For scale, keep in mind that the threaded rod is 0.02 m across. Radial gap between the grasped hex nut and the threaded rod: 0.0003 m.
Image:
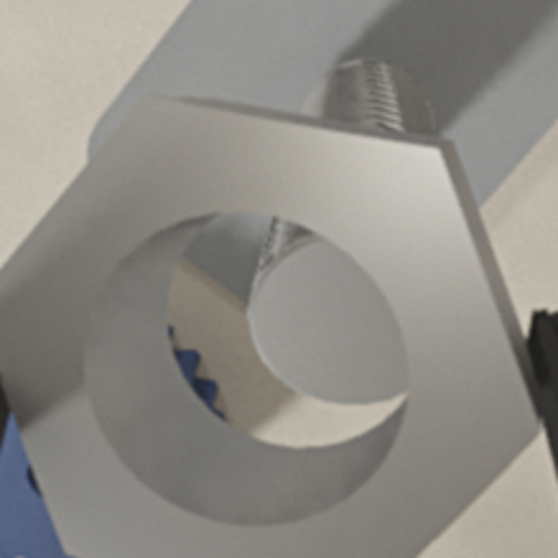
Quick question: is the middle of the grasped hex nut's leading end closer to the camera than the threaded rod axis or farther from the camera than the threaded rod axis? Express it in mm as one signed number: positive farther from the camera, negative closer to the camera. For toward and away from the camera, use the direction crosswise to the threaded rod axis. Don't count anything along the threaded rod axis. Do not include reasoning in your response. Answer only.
-8

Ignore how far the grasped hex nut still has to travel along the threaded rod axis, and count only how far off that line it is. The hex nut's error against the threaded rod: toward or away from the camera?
Toward

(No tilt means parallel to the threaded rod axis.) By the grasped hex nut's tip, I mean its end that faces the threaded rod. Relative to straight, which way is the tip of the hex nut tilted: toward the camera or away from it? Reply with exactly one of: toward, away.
away

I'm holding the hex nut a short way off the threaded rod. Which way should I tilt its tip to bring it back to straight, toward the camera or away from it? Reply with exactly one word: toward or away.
toward

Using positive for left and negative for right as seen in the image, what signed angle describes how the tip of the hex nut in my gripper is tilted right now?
-8°

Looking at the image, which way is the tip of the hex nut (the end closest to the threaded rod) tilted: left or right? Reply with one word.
right
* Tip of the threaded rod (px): [351, 323]
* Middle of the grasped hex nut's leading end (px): [295, 321]
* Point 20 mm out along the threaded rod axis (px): [340, 446]
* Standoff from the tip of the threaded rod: 15 mm
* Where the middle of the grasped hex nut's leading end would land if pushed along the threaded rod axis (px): [310, 241]
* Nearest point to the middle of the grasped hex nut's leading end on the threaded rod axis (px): [343, 413]
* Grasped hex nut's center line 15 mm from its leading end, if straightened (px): [274, 430]
